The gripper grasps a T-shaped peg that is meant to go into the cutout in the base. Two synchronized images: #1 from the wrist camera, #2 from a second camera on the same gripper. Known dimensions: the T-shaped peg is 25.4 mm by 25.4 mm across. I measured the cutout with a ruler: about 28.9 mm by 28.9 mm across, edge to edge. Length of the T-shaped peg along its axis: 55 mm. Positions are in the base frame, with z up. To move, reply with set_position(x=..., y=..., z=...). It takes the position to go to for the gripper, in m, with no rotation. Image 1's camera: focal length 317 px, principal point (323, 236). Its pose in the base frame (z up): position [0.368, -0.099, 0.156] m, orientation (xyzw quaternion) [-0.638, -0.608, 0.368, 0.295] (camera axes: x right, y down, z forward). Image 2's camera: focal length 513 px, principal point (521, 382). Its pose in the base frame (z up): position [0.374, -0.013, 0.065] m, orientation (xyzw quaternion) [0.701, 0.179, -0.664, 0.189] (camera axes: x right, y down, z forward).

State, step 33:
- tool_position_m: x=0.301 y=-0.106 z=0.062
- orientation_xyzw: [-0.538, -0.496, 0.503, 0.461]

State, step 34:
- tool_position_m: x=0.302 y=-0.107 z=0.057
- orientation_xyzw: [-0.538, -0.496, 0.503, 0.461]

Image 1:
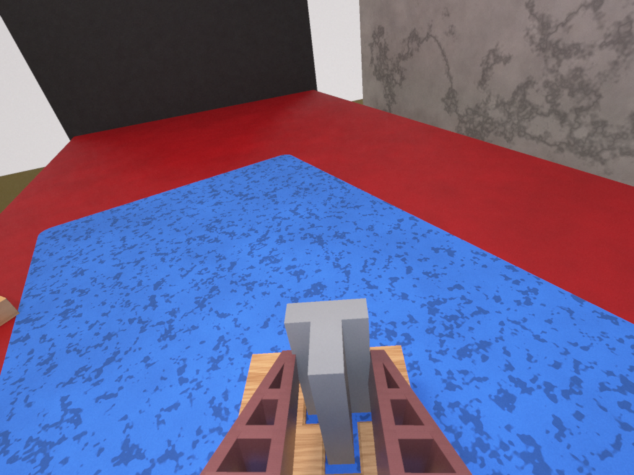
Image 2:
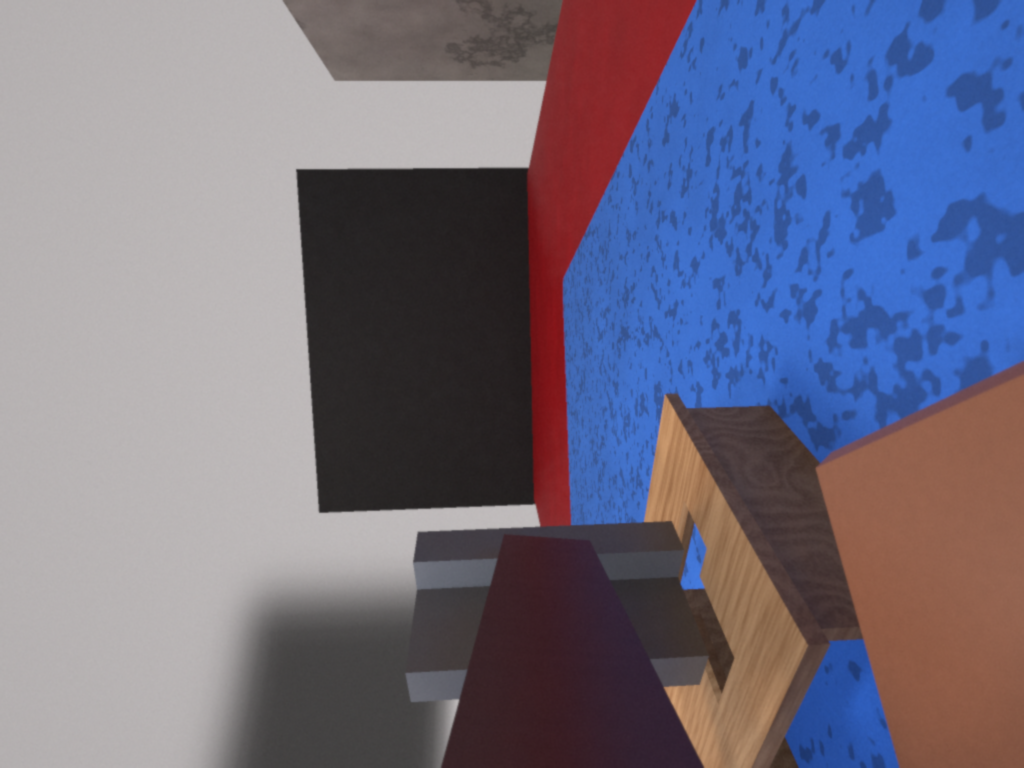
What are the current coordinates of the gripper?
x=0.302 y=-0.107 z=0.057
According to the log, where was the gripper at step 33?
x=0.301 y=-0.106 z=0.062
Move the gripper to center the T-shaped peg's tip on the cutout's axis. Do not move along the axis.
set_position(x=0.302, y=-0.107, z=0.057)
